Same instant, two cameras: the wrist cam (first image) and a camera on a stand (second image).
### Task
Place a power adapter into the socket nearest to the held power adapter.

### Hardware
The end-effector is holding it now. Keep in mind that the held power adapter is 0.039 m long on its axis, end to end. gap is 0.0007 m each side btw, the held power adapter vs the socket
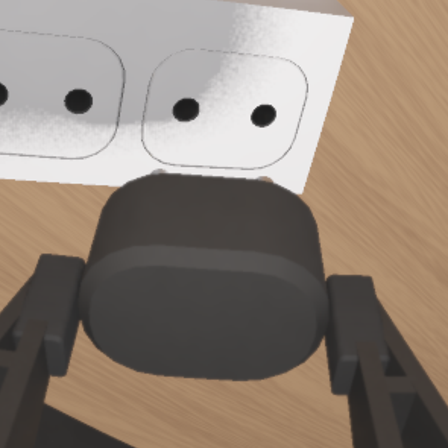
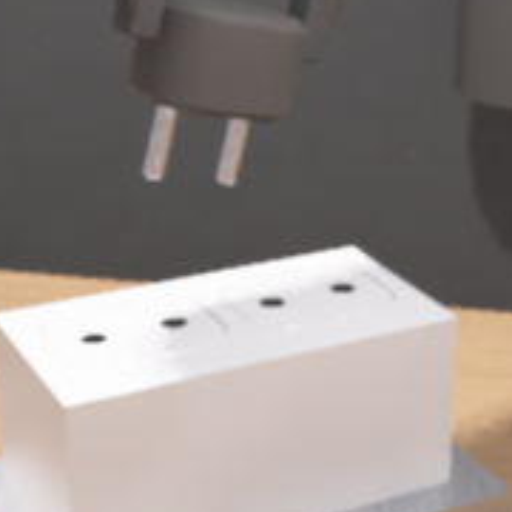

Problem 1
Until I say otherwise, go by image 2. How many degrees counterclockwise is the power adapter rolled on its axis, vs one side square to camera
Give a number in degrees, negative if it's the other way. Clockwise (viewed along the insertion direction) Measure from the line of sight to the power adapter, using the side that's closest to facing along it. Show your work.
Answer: Across its tip, its midline runs from (143, 175) to (232, 182)
Square to the camera, that would run from (136, 167) to (241, 190)
So it's rolled about 35° counterclockwise
Answer: 35

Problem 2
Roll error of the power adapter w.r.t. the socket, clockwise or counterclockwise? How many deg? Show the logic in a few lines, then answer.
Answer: Across its tip, its midline runs from (143, 175) to (232, 182)
Matched to the socket, that would run from (140, 173) to (236, 184)
So it's rolled about 8° counterclockwise
Answer: Counterclockwise, 8 degrees

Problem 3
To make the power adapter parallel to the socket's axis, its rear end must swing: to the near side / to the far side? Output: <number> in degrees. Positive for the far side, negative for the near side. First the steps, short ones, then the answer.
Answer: If it were straight, the power adapter would be seen about 71° from end-on
It's seen about 77° from end-on
Its rear end leans 77 - 71 = 6° to the far side, so its tip points to the near side
Answer: -6

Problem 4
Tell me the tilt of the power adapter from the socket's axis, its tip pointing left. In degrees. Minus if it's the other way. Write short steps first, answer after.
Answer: Tip at (189, 179)
30 mm back along its center line: (220, 46)
If it were straight, that would be at (187, 45)
The difference has a component of 32.9 px right
At about 4.72 px/mm, that's 32.9 / 4.72 = 7.0 mm
Its rear end leans asin(7.0 / 30) = 13° that way, so its tip points left
Answer: 13
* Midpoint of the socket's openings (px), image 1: (225, 113)
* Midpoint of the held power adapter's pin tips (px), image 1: (211, 181)
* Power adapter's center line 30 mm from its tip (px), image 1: (204, 286)
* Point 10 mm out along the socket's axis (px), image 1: (235, 134)
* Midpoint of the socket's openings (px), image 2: (134, 330)
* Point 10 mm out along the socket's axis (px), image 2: (133, 289)
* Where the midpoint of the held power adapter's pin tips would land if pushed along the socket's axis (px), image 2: (191, 327)
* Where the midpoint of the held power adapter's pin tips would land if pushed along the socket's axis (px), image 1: (179, 92)
